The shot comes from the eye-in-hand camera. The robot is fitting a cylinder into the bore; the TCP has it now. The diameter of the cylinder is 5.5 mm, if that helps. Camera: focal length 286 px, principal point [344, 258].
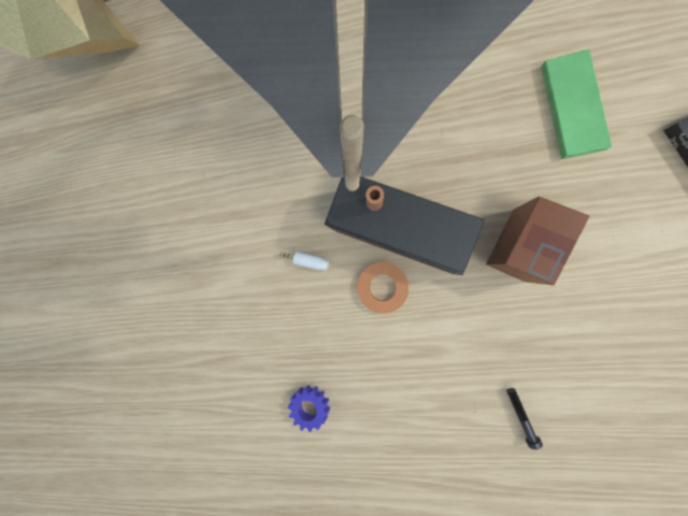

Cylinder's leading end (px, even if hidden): [352, 184]
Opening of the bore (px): [374, 194]
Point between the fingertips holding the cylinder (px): [352, 168]
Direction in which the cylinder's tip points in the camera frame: [0.03, -0.02, 1.00]
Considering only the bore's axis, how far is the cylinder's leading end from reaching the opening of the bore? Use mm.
Hard to tell when looking along the axis: probably 24 to 41 mm. A side view would settle it.
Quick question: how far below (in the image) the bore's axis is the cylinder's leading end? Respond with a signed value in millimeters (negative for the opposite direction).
3.1
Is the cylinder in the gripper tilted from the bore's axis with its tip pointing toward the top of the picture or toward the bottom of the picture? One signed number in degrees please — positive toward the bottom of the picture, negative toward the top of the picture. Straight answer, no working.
-1
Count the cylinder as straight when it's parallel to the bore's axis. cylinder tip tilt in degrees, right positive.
-4
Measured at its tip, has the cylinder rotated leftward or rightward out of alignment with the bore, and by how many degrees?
Leftward, 4°
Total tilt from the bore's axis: 4 degrees
